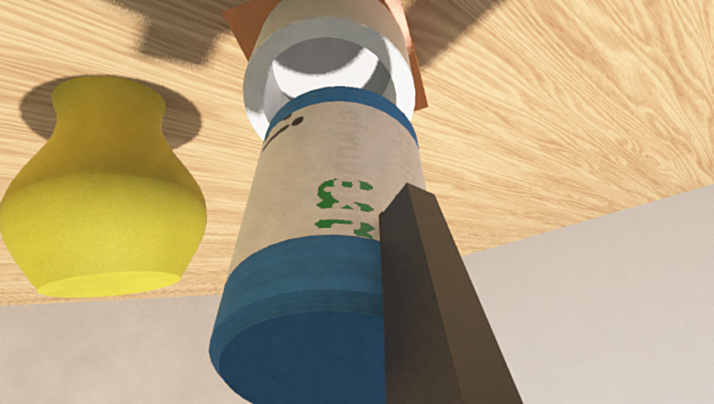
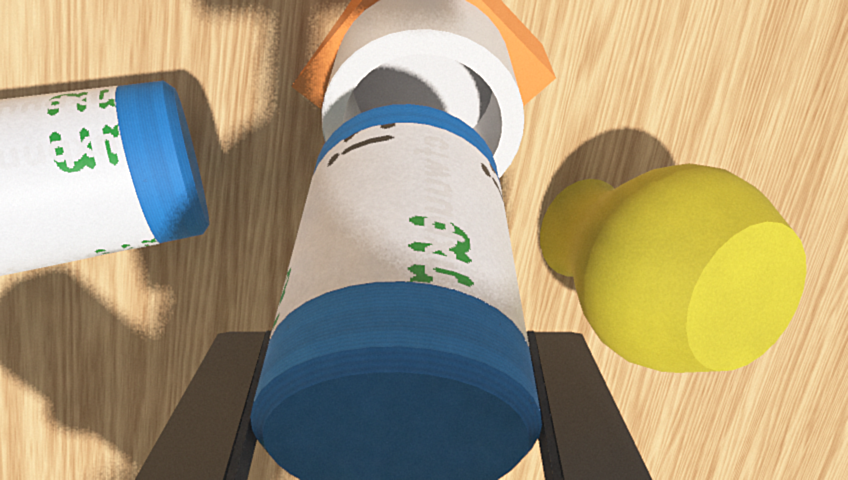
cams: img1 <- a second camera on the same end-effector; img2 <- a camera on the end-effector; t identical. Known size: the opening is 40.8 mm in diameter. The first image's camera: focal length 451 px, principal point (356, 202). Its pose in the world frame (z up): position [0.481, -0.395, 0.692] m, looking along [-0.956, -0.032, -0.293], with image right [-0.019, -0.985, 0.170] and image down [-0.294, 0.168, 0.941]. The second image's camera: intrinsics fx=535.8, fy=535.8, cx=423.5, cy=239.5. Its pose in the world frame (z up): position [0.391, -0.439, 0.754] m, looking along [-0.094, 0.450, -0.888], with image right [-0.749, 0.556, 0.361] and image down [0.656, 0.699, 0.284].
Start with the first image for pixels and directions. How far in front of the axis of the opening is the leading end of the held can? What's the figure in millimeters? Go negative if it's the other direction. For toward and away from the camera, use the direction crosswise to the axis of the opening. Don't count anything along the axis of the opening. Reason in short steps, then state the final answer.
The first image: leading end at (341, 151), opening at (329, 103)
The second image: leading end at (407, 181), opening at (422, 131)
Let g be the gap along the axis, d the offset away from the first image's camera, and s the offset to the right in the first image
s ≈ 4.3 mm
In the first image it looks 11.6 mm out along the axis: 0.5 g + 0.86 d - 0.03 s = 11.6
In the second image it looks 10.7 mm out along the axis: 0.51 g - 0.34 d - 0.79 s = 10.7
Solving: g = 26.5 mm, d = -1.8 mm
Answer: 1.8
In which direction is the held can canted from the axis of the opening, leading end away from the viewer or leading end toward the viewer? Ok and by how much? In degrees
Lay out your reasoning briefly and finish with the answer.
If it were straight, the held can would be seen about 36° from end-on
It's seen about 36° from end-on
Its rear end leans 36 - 36 = 0°
Answer: 0°
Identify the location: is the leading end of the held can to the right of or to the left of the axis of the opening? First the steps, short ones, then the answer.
Leading end at (341, 151), opening at (329, 103)
Gap along the axis ≈ 26.5 mm
Pushed straight in, it lands at (343, 99)
Its miss has a component of 14.3 px to the right
Scale that way ≈ 3.33 px/mm
Offset = 14.3 / 3.33 = 4.3 mm
Answer: right
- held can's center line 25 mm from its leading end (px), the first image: (338, 219)
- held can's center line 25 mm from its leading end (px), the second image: (403, 262)
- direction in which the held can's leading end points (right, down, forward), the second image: [0.00, -0.67, 0.74]
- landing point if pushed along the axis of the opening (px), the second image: (409, 119)
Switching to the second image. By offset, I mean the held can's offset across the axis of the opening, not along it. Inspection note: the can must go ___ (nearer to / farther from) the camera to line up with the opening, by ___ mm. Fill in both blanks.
Farther from, 3.2 mm
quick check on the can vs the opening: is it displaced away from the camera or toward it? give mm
toward the camera, 3.2 mm
